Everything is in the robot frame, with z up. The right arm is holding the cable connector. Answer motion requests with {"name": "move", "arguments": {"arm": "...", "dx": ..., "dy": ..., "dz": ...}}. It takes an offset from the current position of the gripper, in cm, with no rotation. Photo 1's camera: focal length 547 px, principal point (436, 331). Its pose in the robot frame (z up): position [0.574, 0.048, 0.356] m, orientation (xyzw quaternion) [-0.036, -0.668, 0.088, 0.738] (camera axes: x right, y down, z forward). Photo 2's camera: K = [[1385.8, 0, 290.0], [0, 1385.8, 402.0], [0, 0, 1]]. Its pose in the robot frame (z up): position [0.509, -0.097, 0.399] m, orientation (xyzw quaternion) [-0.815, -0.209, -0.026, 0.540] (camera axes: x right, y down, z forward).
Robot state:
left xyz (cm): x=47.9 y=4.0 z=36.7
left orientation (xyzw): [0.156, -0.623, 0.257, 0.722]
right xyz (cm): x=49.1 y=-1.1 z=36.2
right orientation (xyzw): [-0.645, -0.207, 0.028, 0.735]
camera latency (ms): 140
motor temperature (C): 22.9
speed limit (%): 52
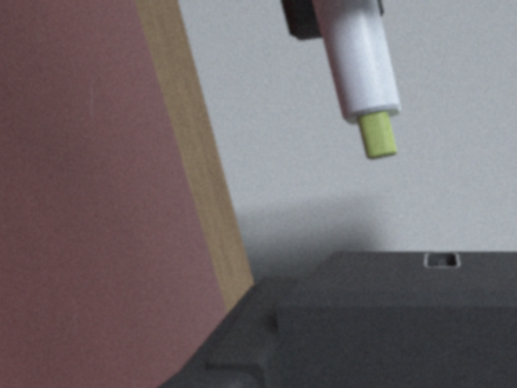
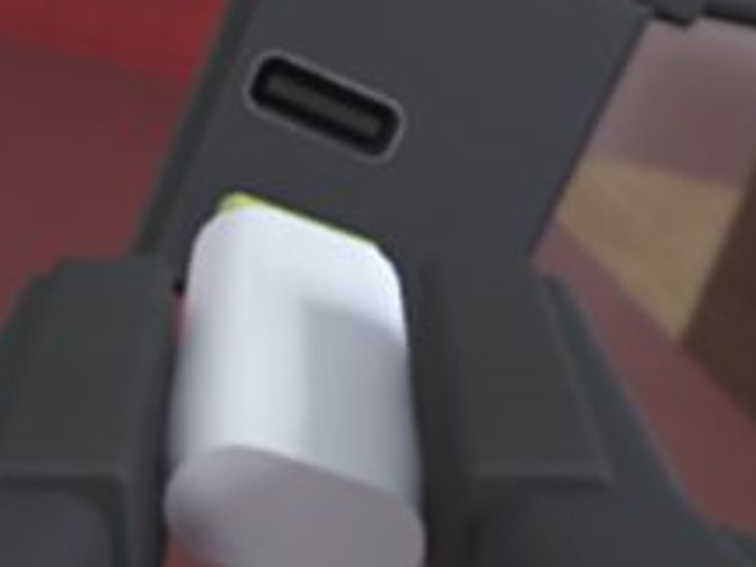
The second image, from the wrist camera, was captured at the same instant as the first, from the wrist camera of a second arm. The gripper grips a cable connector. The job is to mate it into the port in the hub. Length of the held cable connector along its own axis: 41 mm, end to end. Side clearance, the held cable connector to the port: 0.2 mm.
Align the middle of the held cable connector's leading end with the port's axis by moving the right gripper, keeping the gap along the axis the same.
{"name": "move", "arguments": {"arm": "right", "dx": 0.1, "dy": 0.2, "dz": 1.0}}
